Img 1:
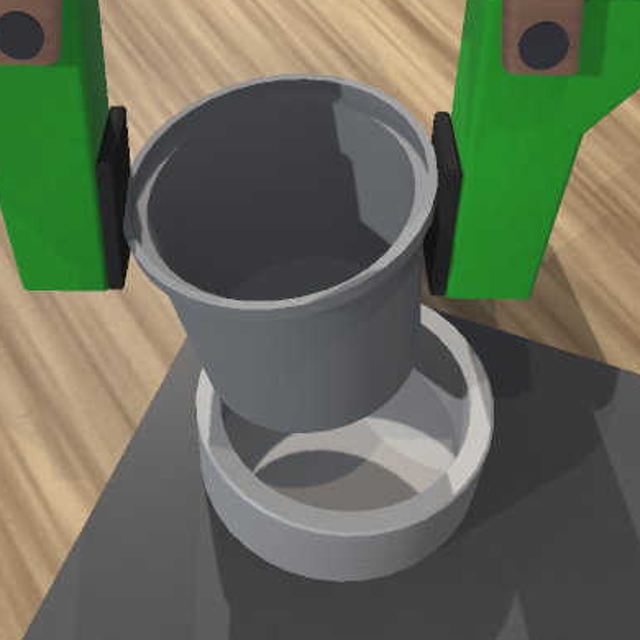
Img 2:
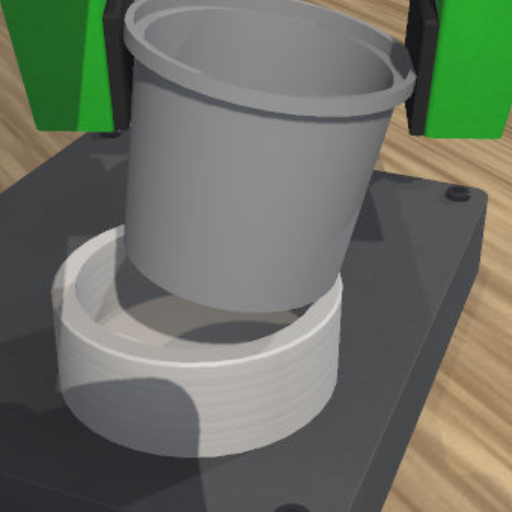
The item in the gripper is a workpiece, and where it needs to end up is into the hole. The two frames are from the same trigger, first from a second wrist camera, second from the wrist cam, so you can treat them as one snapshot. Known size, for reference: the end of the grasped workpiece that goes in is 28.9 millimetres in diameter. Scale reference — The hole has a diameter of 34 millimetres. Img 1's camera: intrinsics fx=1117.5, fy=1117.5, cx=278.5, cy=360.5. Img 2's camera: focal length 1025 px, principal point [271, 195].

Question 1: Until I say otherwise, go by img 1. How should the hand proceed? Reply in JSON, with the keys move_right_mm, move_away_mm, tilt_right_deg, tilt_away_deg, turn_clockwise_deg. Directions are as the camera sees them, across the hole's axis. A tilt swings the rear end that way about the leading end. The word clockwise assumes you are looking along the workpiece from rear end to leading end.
{"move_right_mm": 5.3, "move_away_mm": -4.0, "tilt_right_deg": 9, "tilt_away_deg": 0, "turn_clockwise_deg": 0}
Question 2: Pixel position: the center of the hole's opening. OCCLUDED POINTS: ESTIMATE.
[345, 398]
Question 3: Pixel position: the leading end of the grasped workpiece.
[310, 339]
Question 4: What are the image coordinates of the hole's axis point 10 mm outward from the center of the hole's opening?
[350, 356]
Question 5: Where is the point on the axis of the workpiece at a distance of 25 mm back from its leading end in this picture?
[282, 212]
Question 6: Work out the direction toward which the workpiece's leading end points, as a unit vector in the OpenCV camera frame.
[0.15, 0.57, 0.81]
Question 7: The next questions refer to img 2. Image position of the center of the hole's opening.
[198, 278]
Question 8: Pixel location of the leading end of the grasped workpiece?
[232, 249]
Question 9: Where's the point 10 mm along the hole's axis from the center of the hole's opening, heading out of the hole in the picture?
[197, 215]
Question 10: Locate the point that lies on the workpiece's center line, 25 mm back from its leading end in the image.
[265, 75]
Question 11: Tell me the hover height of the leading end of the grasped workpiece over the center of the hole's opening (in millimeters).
7.4 mm
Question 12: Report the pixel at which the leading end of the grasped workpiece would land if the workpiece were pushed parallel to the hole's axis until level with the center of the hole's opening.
[232, 296]
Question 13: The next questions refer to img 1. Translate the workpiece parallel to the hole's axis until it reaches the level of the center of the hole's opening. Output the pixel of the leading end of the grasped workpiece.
[308, 370]
